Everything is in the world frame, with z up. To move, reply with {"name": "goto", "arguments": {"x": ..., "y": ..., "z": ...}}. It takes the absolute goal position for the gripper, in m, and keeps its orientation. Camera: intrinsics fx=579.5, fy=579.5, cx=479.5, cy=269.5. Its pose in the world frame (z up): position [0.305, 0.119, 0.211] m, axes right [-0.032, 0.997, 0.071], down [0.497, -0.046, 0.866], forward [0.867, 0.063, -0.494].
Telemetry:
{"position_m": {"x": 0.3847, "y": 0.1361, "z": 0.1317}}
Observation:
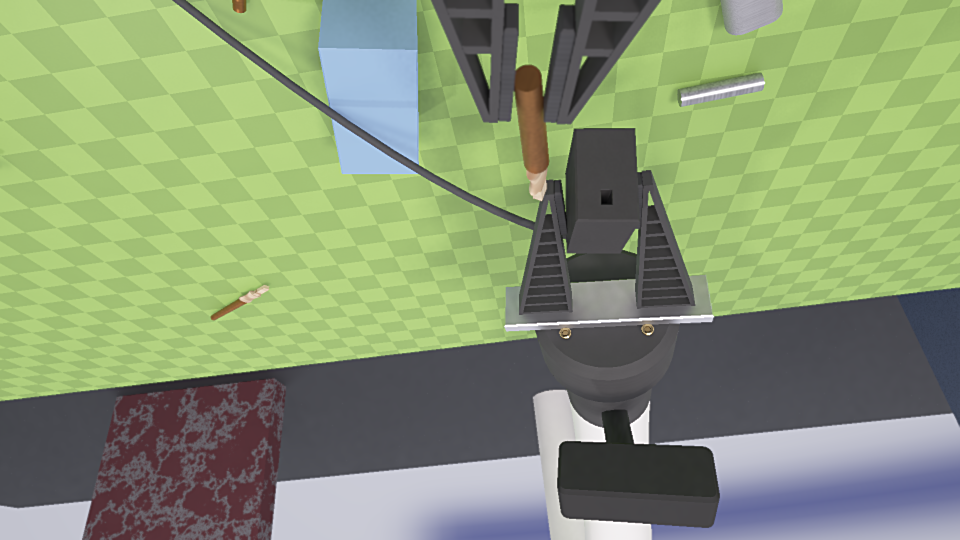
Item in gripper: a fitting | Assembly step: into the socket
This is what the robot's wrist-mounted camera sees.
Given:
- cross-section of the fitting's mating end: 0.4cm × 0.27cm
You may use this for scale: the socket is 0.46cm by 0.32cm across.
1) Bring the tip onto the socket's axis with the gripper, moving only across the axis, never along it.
{"name": "goto", "arguments": {"x": 0.3832, "y": 0.1551, "z": 0.1344}}
